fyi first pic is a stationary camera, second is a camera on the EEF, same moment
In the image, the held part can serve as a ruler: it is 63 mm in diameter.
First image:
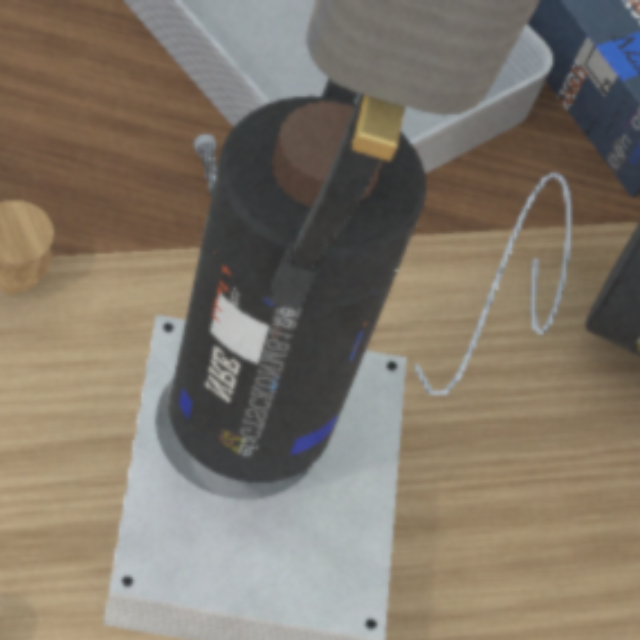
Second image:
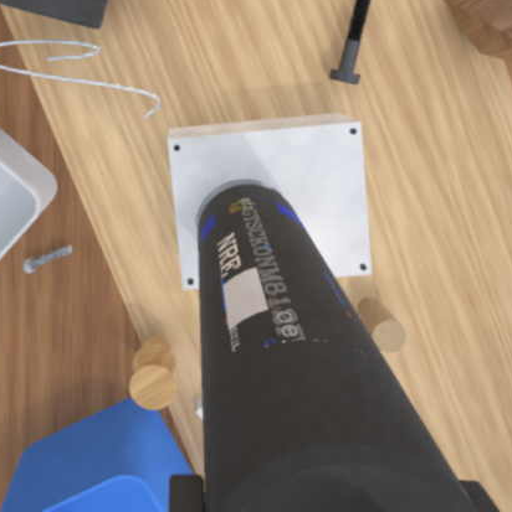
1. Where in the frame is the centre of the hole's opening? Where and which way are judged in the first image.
[238, 425]
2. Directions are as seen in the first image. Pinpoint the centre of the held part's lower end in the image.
[250, 414]
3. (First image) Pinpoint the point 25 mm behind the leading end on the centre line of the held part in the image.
[261, 377]
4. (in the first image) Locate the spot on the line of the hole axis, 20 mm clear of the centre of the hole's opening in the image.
[247, 398]
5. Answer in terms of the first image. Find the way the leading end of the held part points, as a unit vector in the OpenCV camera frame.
[-0.05, 0.47, 0.88]
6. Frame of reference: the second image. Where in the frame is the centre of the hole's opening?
[244, 227]
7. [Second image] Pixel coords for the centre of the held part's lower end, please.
[248, 231]
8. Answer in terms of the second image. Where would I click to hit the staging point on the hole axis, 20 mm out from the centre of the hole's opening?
[251, 245]
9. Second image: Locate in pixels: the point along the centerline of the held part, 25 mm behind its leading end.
[255, 257]
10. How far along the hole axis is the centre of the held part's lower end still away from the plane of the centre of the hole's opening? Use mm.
10 mm
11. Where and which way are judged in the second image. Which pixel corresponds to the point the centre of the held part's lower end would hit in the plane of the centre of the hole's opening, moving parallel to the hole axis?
[245, 223]
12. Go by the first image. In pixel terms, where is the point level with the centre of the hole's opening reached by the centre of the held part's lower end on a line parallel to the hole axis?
[246, 427]
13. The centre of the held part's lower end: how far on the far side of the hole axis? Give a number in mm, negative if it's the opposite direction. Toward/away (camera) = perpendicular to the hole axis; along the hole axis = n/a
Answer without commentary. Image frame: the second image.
-3
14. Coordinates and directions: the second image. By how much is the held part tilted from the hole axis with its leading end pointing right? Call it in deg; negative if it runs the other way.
2.0
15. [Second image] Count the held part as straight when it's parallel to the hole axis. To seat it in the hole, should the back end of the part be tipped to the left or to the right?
right
